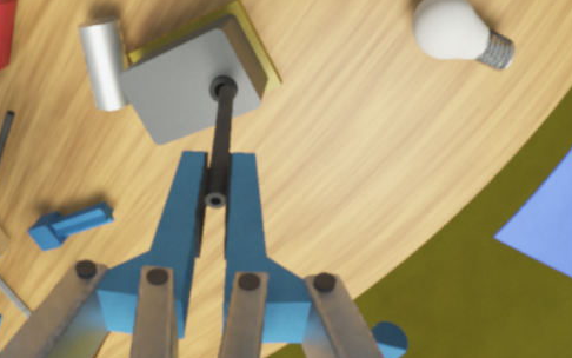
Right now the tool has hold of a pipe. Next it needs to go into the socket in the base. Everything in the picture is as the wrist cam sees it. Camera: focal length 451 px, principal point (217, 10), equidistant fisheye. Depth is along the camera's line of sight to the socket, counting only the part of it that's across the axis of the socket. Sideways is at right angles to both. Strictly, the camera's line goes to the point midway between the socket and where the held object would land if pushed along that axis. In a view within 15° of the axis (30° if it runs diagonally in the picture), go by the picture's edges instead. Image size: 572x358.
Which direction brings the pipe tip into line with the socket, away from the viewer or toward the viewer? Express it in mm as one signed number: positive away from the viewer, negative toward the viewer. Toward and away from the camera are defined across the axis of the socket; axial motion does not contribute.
1.6
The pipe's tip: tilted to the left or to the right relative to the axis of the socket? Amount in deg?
left, 9°
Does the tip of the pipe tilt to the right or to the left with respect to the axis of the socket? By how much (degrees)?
left, 9°
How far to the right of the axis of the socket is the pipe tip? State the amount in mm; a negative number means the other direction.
1.6
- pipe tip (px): (226, 91)
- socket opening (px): (222, 91)
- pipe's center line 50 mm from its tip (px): (220, 156)
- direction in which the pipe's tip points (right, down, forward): [0.06, -0.25, 0.97]
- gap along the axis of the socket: 1.7 mm
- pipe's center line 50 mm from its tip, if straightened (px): (194, 150)
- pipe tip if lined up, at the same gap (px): (221, 92)
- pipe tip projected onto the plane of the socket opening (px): (227, 90)
